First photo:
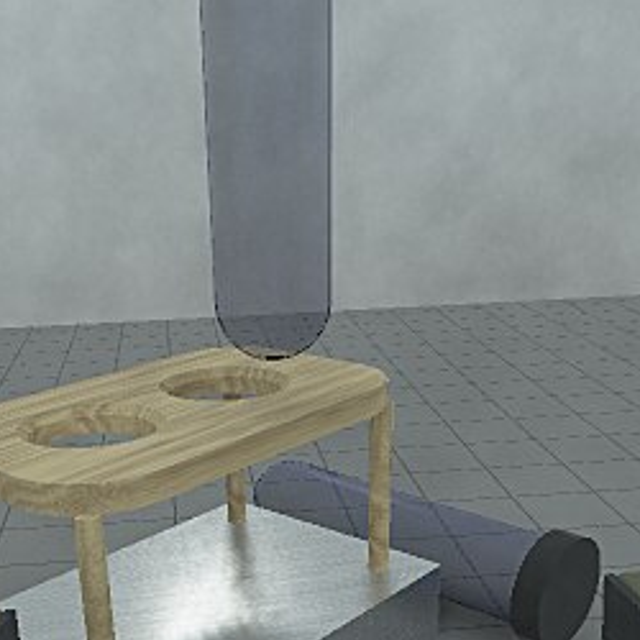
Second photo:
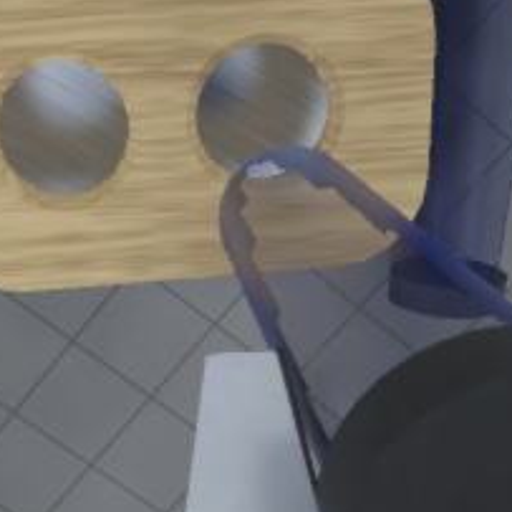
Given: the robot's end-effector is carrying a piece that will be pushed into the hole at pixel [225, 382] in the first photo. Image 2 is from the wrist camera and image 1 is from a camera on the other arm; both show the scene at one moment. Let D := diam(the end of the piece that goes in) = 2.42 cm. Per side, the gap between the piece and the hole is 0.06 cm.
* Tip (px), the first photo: (274, 358)
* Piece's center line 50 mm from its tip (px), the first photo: (267, 95)
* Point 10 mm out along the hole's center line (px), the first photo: (223, 337)
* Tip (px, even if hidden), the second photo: (276, 200)
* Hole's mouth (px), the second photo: (265, 116)
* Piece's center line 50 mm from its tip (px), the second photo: (344, 290)
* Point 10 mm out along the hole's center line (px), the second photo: (274, 124)
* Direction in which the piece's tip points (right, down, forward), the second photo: [0.00, -0.38, 0.93]
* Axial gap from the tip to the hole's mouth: 7 mm
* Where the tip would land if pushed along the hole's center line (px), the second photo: (270, 191)
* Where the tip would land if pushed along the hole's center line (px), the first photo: (275, 391)
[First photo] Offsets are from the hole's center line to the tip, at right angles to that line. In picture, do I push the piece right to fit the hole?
No
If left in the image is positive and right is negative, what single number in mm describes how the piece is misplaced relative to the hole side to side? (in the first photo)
-11 mm
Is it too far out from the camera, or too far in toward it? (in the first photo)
Too far in toward the camera, 9 mm.
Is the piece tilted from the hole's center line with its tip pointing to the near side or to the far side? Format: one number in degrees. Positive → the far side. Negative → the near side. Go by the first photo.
0
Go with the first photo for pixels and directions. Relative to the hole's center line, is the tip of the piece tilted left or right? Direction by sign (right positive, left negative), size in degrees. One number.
0
